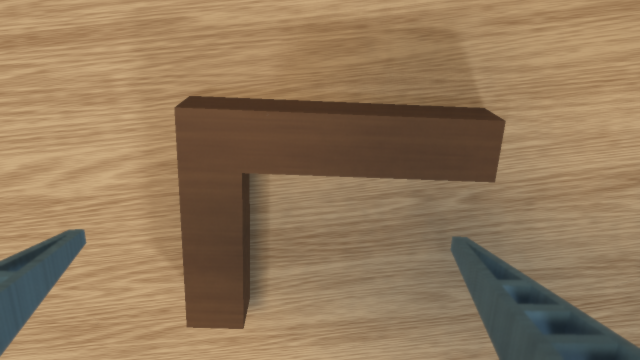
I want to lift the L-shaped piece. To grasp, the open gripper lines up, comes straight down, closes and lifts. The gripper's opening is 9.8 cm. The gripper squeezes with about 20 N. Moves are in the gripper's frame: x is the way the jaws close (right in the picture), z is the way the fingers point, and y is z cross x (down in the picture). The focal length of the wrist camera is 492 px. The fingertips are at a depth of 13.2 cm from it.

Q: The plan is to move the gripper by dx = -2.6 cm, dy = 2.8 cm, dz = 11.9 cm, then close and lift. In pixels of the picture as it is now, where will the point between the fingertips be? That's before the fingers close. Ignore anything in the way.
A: (237, 182)

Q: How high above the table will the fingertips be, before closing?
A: 0.6 cm

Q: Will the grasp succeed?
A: Yes.
